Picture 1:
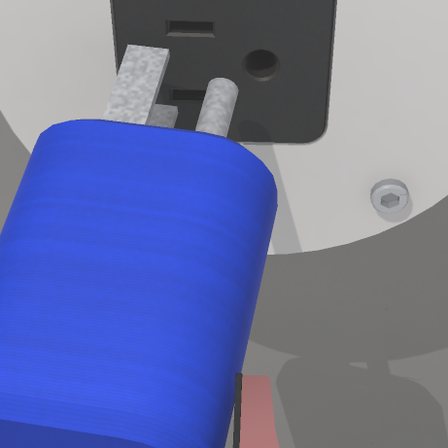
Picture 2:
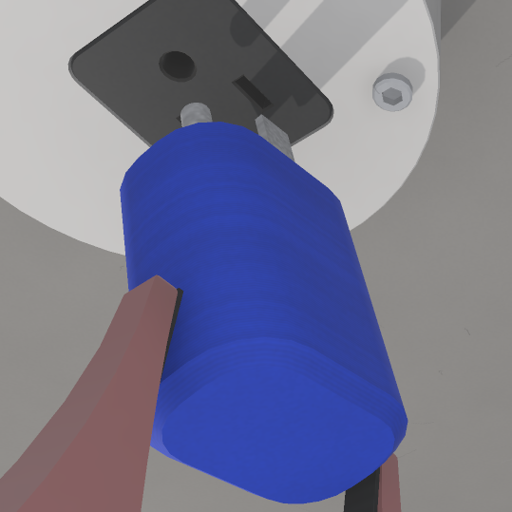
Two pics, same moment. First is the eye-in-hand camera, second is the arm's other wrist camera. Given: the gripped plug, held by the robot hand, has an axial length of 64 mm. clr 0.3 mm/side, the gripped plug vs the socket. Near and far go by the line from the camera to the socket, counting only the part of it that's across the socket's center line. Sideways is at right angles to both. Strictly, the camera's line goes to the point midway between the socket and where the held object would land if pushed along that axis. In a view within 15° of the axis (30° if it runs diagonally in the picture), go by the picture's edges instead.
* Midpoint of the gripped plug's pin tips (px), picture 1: x=186, y=81
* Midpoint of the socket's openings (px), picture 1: x=224, y=64
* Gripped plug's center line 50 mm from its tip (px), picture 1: x=101, y=364
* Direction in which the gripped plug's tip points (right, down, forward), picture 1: [0.17, -0.82, 0.54]
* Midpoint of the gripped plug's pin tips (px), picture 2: x=221, y=132
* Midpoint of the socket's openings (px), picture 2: x=203, y=91
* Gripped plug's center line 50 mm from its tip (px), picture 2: x=267, y=358
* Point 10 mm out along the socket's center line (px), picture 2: x=192, y=127
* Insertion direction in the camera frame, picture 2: [0.00, -0.70, 0.72]
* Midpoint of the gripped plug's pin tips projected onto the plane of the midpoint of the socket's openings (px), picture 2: x=226, y=113
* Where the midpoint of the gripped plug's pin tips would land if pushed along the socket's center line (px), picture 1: x=188, y=63

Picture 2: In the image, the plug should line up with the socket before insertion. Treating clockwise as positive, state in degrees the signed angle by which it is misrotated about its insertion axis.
-1.7°

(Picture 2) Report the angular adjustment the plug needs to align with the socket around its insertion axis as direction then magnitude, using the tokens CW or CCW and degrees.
CW 1.7

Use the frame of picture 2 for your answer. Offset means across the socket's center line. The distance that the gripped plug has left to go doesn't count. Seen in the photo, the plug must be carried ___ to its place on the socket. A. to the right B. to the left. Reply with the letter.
B

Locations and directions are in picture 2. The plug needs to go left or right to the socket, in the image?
Left

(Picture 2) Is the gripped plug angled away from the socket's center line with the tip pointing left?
Yes

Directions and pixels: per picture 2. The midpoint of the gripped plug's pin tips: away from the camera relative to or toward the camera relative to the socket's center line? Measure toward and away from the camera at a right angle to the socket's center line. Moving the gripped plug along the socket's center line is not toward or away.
Away

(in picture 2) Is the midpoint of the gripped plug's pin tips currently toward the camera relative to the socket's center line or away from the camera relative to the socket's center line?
Away

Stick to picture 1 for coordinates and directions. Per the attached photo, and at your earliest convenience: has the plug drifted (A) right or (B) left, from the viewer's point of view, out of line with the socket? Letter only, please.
B

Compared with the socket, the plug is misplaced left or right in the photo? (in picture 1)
Left
